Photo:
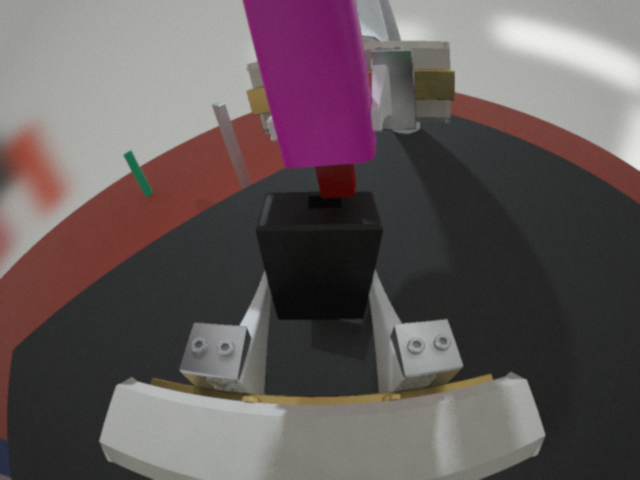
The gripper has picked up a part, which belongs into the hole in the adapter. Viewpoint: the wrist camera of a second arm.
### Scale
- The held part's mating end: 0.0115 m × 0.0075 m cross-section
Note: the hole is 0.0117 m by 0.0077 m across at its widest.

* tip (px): x=339, y=191
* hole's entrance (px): x=325, y=201
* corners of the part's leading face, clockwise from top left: x=326, y=187, x=355, y=186, x=353, y=196, x=322, y=198
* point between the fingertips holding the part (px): x=321, y=124
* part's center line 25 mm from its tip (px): x=327, y=123
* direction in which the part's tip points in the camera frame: [0.18, 0.74, 0.65]
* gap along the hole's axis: 3.0 mm
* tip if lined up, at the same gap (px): x=325, y=194
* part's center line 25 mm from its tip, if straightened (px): x=341, y=123
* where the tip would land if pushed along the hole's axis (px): x=339, y=198
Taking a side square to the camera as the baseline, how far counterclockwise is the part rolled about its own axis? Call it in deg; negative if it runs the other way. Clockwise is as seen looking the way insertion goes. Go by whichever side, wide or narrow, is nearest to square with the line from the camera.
-13
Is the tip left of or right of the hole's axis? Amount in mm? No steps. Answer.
4.9 mm right
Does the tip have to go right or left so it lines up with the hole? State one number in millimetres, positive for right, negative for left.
-4.9
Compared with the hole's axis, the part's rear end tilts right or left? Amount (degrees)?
10° left
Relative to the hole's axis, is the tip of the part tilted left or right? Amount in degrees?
10° right
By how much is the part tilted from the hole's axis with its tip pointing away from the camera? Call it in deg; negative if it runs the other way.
-1
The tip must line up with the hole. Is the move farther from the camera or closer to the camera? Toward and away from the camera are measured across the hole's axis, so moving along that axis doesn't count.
closer
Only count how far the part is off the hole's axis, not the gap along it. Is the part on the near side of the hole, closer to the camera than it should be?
No
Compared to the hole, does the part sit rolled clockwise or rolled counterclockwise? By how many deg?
12° clockwise
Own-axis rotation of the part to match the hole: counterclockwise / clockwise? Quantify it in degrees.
12° counterclockwise
